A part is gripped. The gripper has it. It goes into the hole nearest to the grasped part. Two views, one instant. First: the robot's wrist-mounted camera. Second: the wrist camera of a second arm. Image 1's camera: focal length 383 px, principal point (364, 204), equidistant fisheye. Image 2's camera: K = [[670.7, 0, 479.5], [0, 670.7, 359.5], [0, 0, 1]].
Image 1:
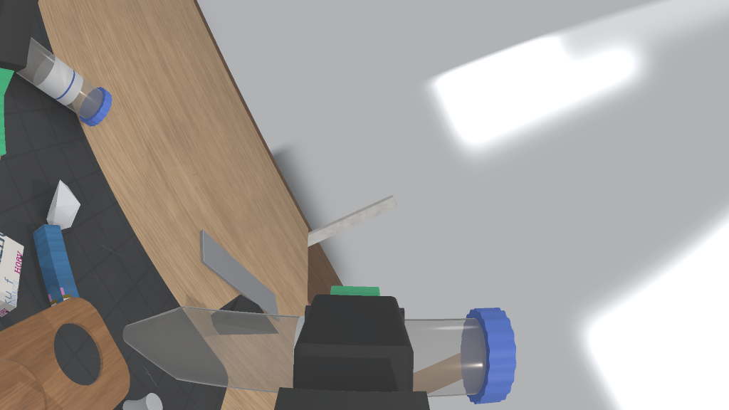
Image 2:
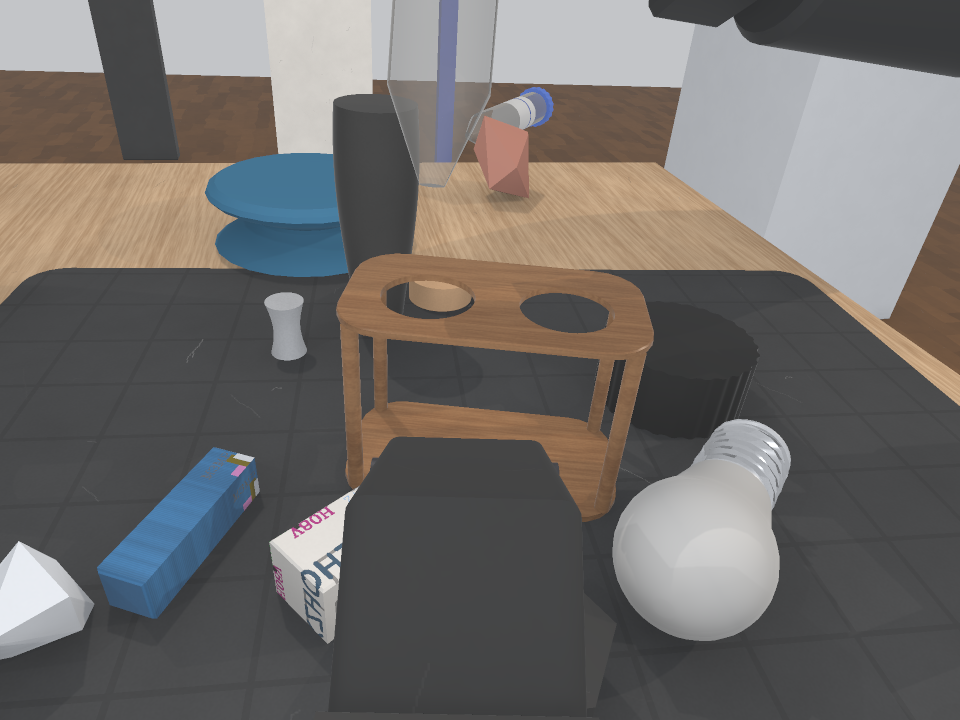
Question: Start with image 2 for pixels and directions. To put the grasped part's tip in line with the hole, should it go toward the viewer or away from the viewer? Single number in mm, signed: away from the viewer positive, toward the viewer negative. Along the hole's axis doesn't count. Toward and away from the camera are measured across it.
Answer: 0.1

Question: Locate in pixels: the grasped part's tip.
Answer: (432, 185)

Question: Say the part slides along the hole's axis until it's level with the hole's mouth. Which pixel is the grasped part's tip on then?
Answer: (428, 295)

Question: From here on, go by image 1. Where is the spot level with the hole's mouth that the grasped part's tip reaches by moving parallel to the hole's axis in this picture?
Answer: (79, 353)

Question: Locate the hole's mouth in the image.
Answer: (79, 353)

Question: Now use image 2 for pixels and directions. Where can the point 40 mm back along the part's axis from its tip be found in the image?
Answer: (443, 31)

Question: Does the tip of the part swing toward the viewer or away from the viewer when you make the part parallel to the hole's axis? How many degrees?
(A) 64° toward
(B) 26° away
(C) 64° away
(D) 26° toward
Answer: B

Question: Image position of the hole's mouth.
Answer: (428, 295)

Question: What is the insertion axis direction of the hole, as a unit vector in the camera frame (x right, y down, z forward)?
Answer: [-0.07, 0.84, 0.54]

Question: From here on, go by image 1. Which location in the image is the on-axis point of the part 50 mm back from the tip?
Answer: (247, 351)

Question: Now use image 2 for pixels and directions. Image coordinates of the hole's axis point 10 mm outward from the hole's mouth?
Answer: (428, 264)

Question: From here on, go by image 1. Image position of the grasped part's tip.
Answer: (127, 333)

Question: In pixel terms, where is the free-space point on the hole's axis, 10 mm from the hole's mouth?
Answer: (92, 348)

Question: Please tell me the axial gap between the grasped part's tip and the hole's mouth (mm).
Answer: 33.6 mm

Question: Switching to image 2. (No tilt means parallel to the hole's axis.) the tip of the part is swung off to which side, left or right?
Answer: left

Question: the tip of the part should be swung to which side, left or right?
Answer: right
